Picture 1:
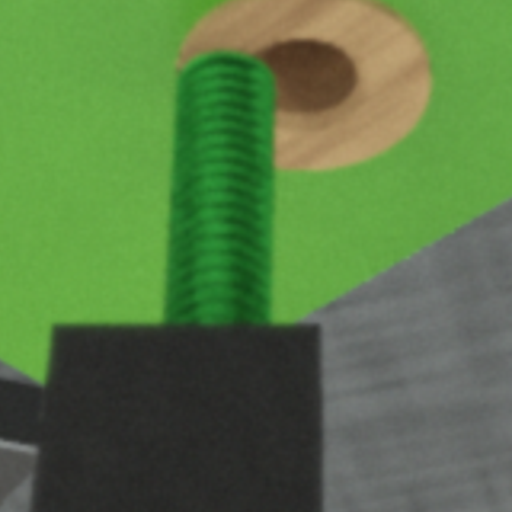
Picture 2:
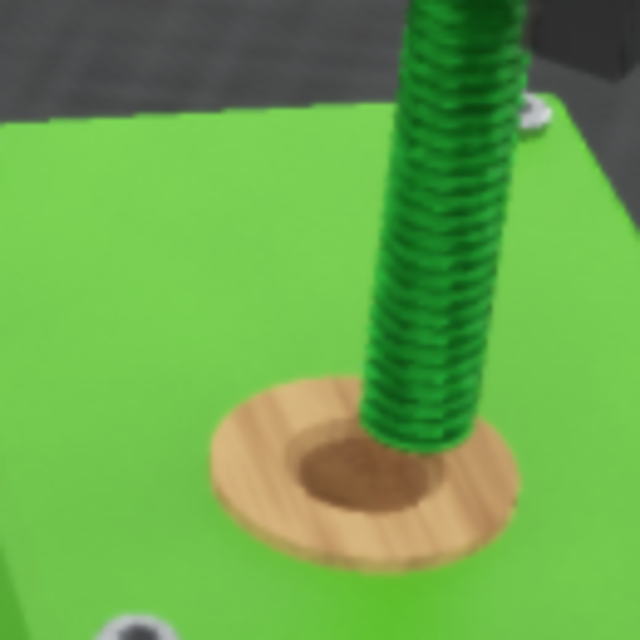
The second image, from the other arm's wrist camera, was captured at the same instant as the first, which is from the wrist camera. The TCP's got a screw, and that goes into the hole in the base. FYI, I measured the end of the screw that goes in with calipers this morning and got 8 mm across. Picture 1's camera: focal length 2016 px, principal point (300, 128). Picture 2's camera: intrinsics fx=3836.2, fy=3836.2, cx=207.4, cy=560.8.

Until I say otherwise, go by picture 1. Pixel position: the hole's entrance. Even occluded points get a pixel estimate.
(303, 86)

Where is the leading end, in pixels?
(226, 82)

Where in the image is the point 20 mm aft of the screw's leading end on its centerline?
(219, 283)

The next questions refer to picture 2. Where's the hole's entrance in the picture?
(364, 464)

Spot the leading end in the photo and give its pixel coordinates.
(416, 422)

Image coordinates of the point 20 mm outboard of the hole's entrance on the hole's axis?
(398, 199)

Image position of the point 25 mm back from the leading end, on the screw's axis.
(460, 89)

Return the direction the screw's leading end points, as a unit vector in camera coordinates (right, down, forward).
[-0.08, 0.80, 0.60]

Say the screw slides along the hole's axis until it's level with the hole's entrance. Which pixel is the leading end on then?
(415, 424)

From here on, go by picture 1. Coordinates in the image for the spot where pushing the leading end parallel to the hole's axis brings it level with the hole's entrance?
(226, 80)

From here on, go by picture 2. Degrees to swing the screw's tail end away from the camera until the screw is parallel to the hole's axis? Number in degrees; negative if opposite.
0

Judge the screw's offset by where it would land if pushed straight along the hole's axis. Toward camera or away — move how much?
5.3 mm toward the camera.

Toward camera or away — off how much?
5.3 mm away from the camera.

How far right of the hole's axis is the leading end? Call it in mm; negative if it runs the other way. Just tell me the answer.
2.9

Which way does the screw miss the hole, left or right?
right

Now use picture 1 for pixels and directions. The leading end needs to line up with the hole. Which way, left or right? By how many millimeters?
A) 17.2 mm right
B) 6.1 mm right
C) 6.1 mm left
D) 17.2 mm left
B

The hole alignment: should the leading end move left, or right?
right

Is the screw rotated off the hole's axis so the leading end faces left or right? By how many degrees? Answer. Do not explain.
0°
